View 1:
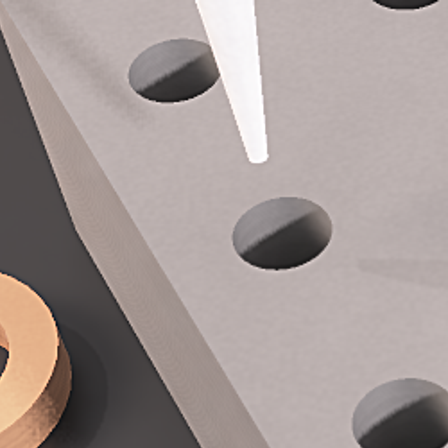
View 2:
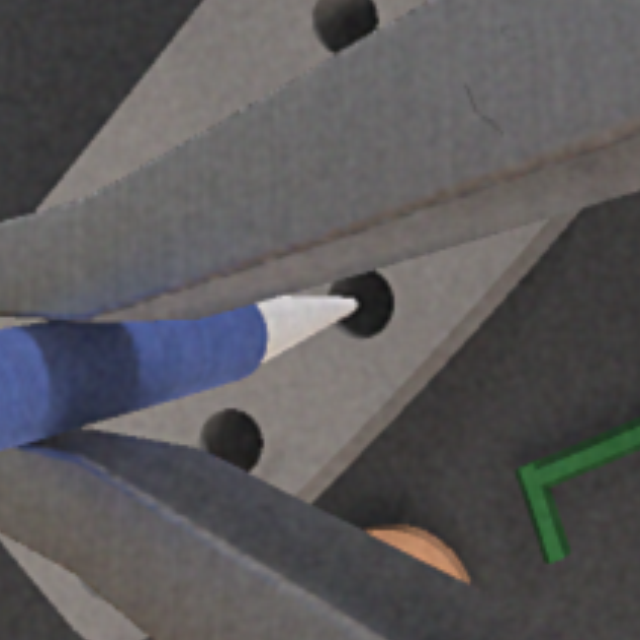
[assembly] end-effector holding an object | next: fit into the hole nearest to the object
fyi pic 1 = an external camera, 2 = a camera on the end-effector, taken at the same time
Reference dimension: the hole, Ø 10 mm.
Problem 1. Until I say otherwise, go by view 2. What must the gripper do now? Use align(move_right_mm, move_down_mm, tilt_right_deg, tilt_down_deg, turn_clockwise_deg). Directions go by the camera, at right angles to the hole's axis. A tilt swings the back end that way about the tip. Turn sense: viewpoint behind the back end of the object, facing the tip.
align(-0.8, 0.0, 10, -4, 0)
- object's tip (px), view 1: (258, 157)
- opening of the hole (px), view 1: (282, 233)
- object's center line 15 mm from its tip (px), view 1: (228, 15)
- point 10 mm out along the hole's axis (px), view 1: (264, 160)
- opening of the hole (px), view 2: (360, 303)
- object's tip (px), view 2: (350, 304)
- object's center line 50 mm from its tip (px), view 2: (169, 349)
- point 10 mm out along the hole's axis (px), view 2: (346, 304)
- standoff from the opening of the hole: 11.1 mm
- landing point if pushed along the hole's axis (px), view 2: (365, 303)
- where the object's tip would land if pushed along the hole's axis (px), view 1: (279, 238)
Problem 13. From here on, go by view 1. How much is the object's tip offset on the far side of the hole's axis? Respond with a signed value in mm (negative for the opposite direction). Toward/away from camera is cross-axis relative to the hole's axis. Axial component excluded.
-0.7
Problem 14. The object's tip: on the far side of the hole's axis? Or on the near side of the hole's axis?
near side
